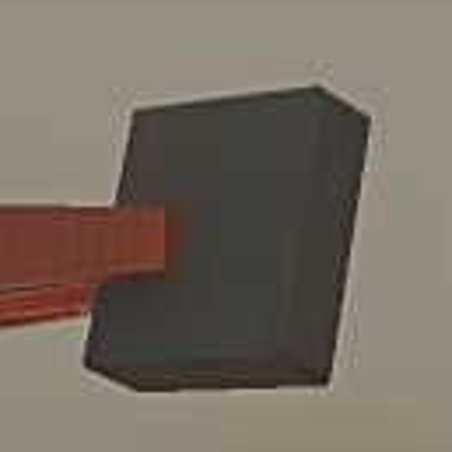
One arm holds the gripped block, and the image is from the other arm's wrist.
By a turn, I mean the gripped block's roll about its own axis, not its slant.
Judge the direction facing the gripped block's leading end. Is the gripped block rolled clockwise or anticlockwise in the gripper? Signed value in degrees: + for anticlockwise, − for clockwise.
-14
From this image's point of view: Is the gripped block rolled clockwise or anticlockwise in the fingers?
clockwise
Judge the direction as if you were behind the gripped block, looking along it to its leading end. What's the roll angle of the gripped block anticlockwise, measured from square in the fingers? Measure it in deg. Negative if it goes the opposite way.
14
